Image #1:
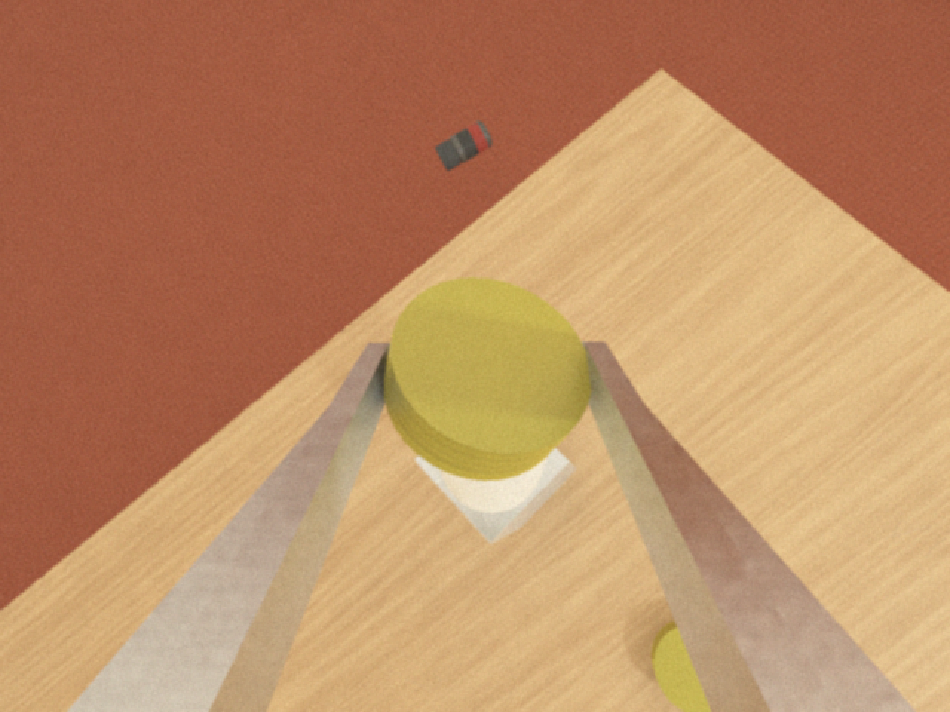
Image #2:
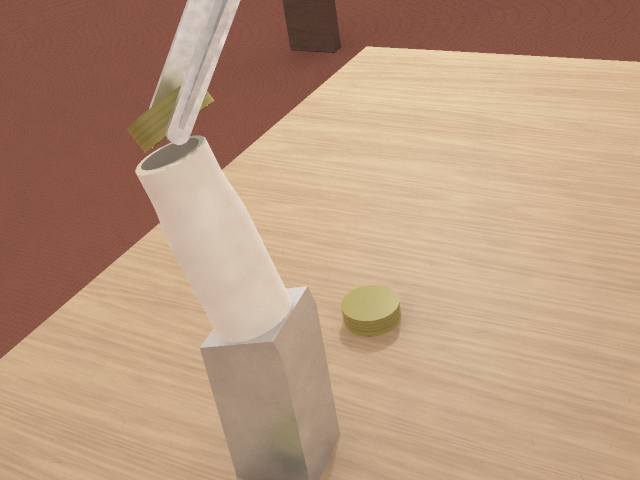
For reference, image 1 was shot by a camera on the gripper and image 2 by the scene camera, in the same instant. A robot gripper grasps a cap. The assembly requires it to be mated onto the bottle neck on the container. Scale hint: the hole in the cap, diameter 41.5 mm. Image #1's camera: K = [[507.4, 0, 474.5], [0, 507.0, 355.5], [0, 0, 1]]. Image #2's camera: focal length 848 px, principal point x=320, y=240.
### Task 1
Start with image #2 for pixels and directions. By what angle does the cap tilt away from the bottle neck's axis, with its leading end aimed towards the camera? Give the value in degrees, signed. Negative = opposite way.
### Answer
15.3
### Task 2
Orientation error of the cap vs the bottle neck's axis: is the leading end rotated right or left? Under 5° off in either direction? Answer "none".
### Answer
right
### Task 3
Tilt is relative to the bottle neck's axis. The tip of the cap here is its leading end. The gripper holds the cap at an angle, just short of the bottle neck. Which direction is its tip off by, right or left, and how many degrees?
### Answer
Right, 10.9 degrees
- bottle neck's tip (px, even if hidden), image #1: x=488, y=367
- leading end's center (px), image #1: x=477, y=391
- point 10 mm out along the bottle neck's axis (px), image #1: x=487, y=352
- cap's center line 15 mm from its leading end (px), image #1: x=494, y=357
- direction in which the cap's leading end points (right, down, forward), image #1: [-0.24, 0.54, 0.80]
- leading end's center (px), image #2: x=179, y=126
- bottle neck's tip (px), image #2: x=169, y=153
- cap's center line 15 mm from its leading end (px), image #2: x=161, y=103
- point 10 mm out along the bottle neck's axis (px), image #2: x=161, y=137
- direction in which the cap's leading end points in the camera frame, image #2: [0.59, 0.78, 0.19]
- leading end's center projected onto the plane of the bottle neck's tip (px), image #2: x=189, y=145
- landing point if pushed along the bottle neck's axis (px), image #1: x=479, y=405
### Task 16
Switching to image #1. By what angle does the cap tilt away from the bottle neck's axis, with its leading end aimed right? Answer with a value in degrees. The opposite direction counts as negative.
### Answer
-16.6
